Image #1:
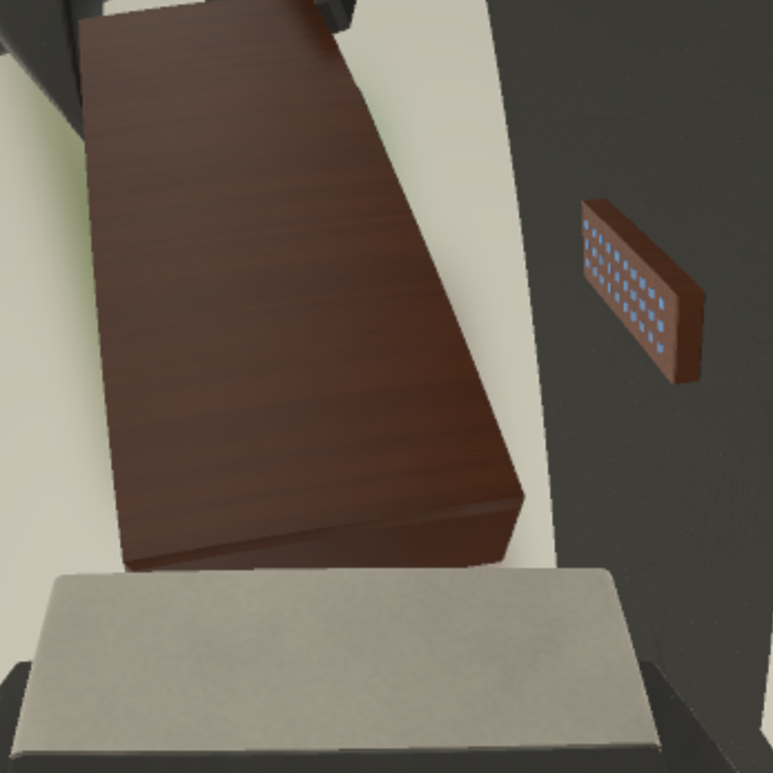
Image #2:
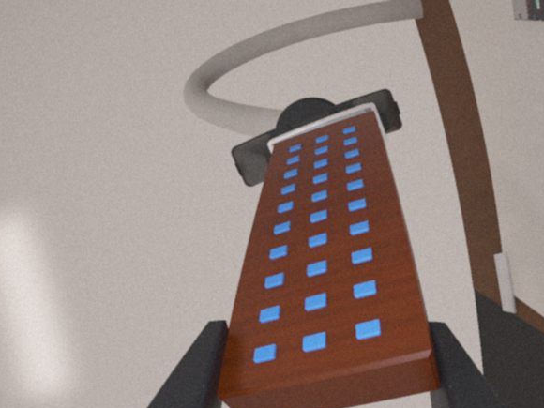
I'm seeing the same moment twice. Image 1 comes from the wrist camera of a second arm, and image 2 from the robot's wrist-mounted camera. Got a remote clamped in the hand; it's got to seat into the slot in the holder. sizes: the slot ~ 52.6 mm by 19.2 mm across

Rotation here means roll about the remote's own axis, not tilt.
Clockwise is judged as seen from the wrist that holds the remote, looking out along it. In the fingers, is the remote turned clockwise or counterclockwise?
counterclockwise

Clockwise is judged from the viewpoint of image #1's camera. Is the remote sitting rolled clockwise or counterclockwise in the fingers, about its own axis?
clockwise

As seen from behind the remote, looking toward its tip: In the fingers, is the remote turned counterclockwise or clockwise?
counterclockwise

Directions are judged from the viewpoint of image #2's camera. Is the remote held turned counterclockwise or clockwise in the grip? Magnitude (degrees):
21° counterclockwise
